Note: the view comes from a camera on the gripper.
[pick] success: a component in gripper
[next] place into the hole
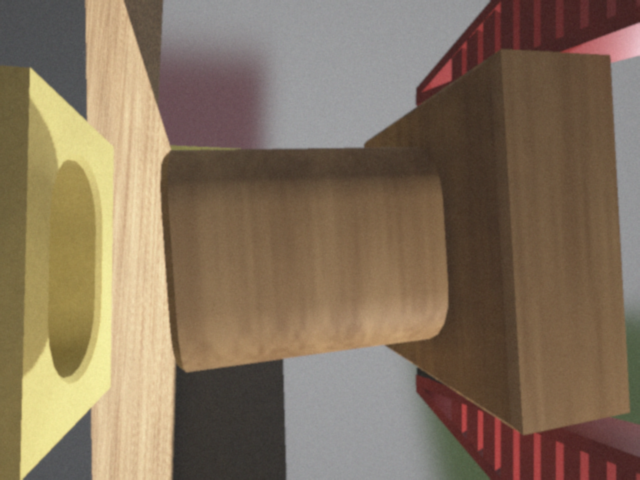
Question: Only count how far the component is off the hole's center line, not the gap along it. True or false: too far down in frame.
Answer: False
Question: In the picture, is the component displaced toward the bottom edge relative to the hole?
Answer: No
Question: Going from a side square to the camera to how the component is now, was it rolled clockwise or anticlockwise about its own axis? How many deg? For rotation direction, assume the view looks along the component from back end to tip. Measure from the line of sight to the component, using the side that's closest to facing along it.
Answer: 2 degrees anticlockwise
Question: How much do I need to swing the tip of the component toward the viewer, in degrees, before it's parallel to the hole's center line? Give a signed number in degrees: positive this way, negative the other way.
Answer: -1
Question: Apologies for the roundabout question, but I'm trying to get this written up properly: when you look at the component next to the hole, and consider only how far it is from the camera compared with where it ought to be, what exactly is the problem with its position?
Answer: It's too close to the camera
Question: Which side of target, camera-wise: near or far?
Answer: Near.
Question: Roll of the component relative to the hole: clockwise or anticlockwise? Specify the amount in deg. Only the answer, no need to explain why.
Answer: 3 degrees anticlockwise
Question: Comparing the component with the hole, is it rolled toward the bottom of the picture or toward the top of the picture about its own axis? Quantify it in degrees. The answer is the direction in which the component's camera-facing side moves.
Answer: 3 degrees down
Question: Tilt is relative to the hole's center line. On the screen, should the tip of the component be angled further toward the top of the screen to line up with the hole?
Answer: Yes
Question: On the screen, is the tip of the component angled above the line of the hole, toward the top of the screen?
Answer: No
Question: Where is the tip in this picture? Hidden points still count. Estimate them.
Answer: [172, 261]
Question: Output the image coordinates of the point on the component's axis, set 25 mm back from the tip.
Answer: [318, 250]
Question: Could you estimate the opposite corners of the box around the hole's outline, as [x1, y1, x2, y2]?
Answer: [51, 160, 101, 376]
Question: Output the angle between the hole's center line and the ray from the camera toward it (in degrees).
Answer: 72
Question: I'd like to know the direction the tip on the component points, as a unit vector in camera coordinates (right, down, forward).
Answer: [-0.97, 0.07, -0.24]
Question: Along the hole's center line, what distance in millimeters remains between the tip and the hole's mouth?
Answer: 17 mm
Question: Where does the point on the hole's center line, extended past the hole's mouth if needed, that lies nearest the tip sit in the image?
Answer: [178, 265]
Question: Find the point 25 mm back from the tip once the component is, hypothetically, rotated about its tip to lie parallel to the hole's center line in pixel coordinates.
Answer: [319, 259]
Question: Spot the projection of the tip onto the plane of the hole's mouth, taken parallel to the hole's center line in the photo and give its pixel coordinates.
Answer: [61, 262]
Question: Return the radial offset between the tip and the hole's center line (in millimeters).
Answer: 8
